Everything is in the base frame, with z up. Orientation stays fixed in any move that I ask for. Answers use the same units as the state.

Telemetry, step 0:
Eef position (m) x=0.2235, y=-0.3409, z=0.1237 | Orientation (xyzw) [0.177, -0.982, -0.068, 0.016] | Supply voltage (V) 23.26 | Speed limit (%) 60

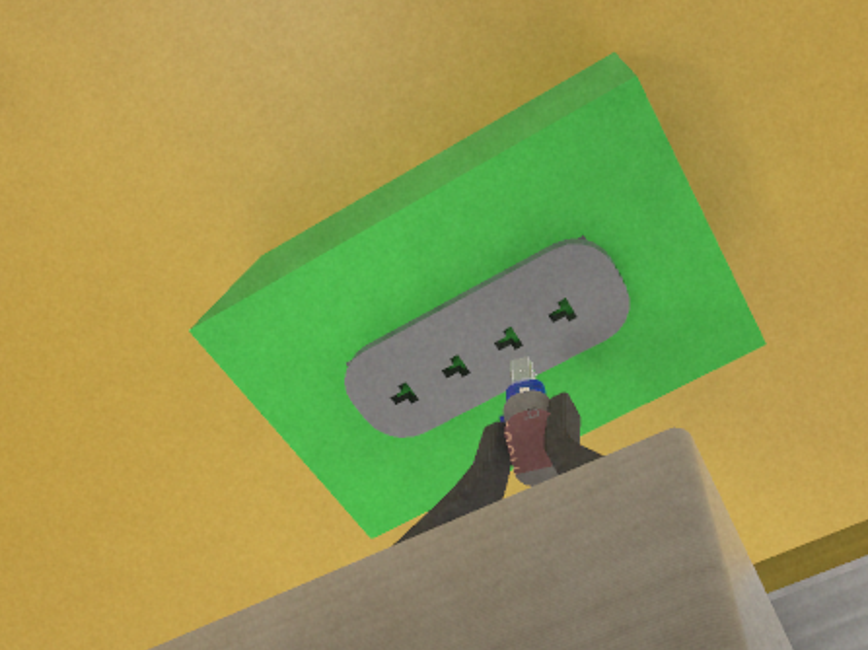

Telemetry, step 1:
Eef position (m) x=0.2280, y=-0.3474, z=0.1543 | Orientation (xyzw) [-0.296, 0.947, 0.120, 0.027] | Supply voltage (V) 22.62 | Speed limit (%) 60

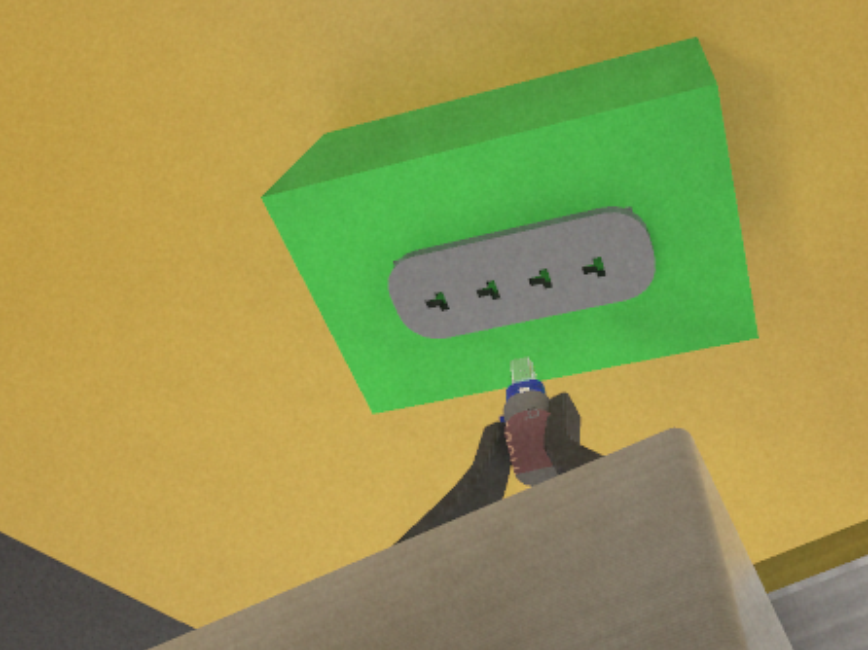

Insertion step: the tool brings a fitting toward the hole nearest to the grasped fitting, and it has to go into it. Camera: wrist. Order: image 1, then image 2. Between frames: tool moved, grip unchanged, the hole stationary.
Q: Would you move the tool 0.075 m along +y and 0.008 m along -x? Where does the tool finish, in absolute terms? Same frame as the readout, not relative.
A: x=0.2200, y=-0.2724, z=0.1543
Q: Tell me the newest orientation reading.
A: [-0.296, 0.947, 0.120, 0.027]
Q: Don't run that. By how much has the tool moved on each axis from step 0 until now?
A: x=0.0045, y=-0.0065, z=0.0306
